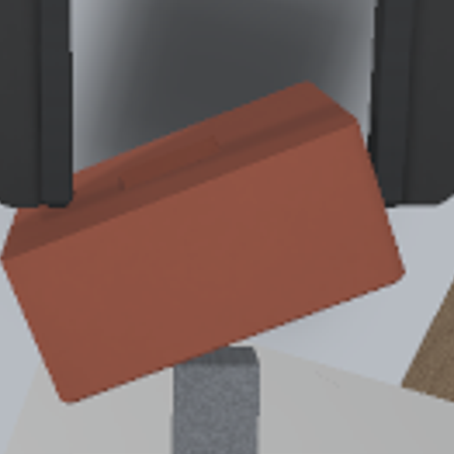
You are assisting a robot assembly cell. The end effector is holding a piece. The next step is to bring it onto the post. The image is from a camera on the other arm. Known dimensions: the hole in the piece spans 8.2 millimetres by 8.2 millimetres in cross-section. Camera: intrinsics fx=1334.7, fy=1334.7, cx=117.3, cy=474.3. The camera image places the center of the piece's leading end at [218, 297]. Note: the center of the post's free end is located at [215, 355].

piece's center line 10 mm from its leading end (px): [175, 181]
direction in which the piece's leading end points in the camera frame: [0.36, 0.86, 0.35]
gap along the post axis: 6 mm
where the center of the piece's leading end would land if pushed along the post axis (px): [217, 366]
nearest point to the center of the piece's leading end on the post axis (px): [216, 289]
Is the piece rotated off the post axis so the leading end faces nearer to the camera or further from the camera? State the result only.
further
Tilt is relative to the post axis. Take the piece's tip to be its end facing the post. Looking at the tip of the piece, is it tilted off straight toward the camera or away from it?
Away
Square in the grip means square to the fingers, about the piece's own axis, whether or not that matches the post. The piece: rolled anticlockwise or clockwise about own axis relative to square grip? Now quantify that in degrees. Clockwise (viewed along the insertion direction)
1° anticlockwise
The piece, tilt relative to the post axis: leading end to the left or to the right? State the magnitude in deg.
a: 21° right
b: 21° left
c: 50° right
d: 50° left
a
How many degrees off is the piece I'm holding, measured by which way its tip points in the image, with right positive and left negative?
21°
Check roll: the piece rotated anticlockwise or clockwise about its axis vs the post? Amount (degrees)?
0°
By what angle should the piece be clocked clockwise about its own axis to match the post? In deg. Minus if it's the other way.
0
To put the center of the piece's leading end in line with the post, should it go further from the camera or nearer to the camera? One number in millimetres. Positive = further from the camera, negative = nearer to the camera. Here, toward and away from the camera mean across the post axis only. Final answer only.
4
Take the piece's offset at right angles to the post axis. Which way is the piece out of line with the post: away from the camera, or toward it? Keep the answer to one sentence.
It is out of line toward the camera.
